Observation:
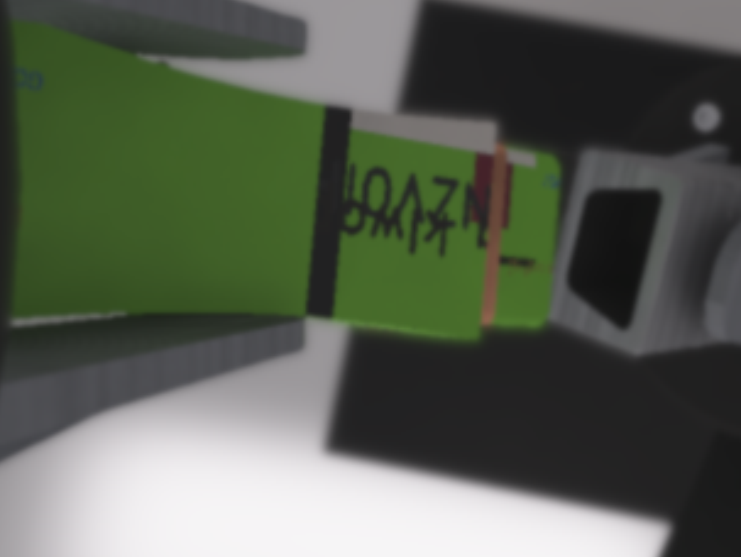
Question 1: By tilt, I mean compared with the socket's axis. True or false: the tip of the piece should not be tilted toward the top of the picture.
False

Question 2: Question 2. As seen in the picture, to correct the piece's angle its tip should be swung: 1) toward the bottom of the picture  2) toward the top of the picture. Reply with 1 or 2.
2

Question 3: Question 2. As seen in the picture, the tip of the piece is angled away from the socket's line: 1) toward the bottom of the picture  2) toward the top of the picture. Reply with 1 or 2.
1

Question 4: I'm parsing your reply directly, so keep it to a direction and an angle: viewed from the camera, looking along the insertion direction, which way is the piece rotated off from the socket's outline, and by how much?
counterclockwise 14.8°

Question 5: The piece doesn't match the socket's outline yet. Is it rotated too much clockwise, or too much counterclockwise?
It's rotated too much counterclockwise.

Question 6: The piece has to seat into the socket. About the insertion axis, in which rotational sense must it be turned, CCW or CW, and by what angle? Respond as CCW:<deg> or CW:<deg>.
CW:14.8

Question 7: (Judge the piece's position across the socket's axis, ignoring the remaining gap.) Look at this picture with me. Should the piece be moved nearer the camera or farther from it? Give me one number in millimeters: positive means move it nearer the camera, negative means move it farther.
-3.2 mm

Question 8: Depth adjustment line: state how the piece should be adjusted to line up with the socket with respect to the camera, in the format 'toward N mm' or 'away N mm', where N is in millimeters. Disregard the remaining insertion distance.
away 3.2 mm

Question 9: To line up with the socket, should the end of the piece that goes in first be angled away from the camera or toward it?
away

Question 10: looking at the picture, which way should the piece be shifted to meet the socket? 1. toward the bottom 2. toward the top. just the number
1

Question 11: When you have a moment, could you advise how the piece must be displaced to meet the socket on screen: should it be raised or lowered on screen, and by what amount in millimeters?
Lowered, 1.2 mm
